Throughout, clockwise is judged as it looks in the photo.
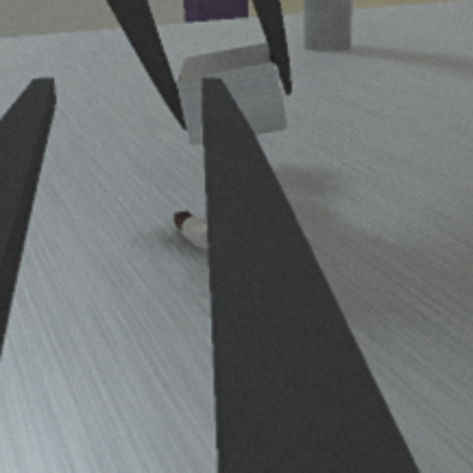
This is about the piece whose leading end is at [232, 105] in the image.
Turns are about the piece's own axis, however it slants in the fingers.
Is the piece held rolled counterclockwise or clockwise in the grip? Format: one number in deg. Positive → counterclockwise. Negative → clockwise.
-10
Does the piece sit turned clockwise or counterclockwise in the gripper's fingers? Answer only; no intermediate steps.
clockwise
